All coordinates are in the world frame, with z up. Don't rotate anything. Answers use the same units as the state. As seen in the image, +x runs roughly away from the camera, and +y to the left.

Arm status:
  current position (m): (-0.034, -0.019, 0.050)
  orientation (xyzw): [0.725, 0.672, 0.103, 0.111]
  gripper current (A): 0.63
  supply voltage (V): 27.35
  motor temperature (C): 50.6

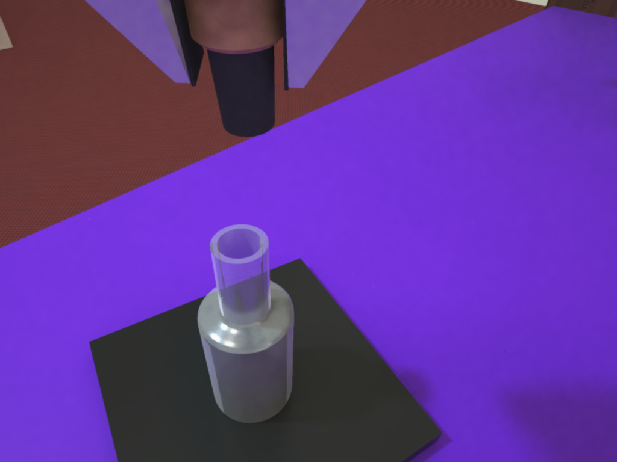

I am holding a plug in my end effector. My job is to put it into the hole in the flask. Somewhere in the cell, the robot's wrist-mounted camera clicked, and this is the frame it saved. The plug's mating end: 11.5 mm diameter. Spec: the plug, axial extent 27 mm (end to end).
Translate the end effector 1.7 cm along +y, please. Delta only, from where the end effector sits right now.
(0.000, 0.017, 0.000)
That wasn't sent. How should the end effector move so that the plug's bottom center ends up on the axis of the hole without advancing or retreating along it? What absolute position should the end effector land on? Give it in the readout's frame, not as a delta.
(-0.026, -0.014, 0.050)
